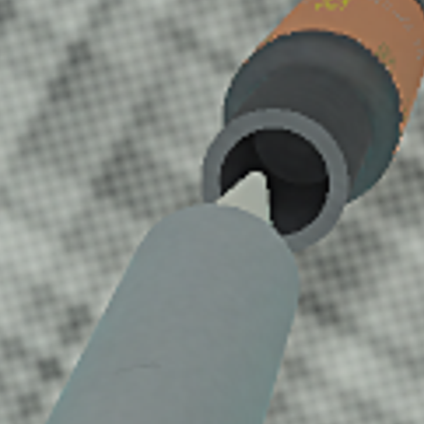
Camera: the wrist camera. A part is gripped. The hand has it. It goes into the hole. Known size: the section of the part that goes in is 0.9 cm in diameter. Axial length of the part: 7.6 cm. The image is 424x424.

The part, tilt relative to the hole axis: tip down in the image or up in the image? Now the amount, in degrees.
Up, 7°

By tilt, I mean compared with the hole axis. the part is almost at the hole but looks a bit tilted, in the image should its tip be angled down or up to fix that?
its tip should be angled down.

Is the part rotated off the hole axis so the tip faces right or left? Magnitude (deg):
Left, 1°

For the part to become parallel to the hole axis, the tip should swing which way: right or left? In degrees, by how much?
Right, 1°

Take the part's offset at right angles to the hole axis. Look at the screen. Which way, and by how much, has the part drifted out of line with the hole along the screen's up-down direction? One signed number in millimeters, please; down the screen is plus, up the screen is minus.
-3 mm

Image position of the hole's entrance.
[274, 182]

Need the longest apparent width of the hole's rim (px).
111 px

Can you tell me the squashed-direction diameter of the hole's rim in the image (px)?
107 px

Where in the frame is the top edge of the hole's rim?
[273, 127]

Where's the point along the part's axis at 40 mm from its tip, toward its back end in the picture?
[164, 411]

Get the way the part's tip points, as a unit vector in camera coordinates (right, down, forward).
[0.04, -0.22, 0.97]

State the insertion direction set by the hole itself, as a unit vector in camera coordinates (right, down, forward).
[0.05, -0.10, 0.99]

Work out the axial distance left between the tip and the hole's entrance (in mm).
11 mm

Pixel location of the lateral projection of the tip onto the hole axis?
[254, 214]

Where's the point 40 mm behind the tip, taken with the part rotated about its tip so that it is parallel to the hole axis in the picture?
[154, 336]

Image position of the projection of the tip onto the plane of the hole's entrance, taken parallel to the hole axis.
[275, 152]

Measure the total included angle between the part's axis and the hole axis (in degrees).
7°
